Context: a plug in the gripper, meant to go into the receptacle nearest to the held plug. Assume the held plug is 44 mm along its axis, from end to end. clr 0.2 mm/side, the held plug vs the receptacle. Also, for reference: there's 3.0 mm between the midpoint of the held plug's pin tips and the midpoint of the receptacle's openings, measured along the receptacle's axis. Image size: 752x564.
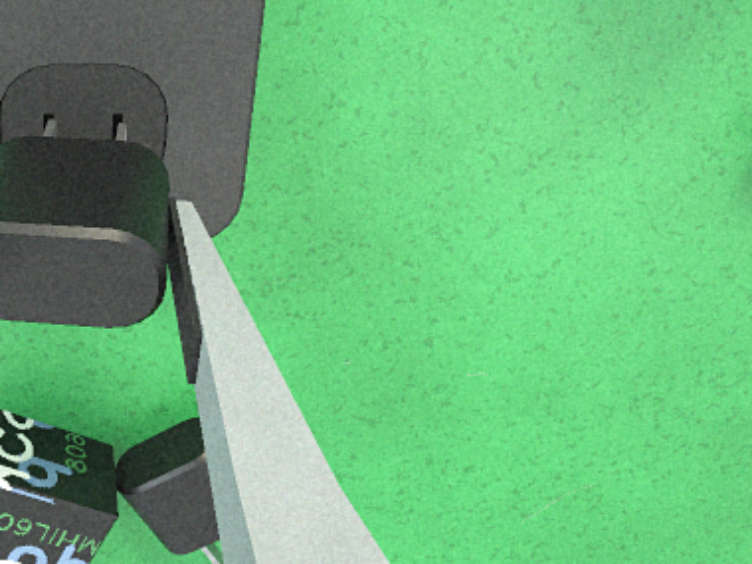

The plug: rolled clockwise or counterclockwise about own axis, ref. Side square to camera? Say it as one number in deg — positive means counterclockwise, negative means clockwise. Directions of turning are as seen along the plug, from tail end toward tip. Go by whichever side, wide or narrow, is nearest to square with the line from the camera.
10.9

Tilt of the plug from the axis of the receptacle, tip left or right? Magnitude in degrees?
Right, 7.7°

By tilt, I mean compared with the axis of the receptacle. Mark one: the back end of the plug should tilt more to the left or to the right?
right

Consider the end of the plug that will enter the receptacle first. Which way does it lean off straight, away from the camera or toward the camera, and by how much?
Toward the camera, 6.5°

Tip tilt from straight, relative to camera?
6.5° toward the camera.

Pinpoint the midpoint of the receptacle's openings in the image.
[83, 131]

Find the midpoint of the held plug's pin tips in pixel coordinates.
[87, 136]

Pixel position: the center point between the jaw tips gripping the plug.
[64, 219]

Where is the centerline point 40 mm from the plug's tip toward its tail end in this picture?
[58, 264]

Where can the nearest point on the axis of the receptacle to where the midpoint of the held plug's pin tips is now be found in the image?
[83, 137]

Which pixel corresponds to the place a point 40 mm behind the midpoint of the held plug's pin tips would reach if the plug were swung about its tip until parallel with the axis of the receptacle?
[94, 235]

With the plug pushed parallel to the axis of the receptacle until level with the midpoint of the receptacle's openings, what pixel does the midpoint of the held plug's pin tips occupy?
[87, 130]
